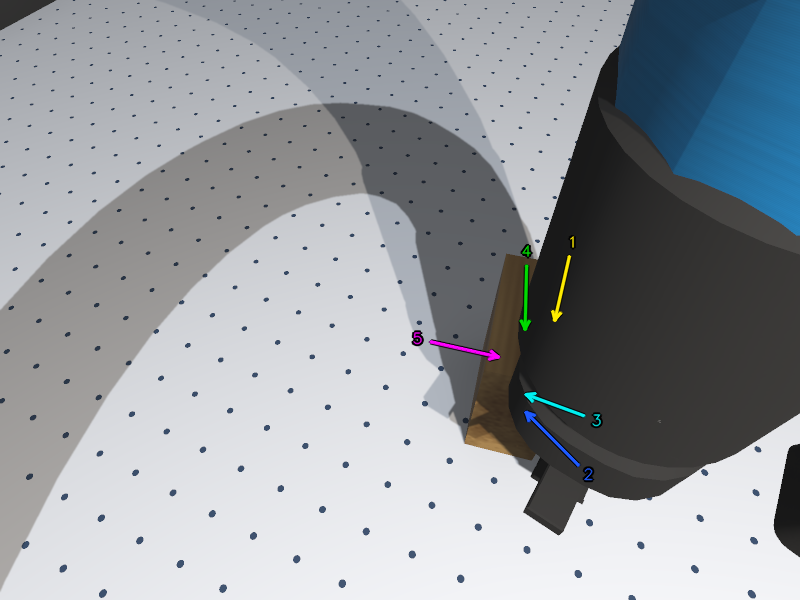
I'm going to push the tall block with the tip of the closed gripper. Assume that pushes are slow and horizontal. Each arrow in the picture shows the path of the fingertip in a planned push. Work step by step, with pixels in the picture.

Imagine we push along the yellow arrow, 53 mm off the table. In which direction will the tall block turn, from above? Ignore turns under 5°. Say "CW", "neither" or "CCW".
Center of mass: [519, 362]
Path: [569, 256] to [554, 319]
Looking along the push, its line passes 10 mm left of the center of mass.
Pushing on the left turns it clockwise.
Answer: CW
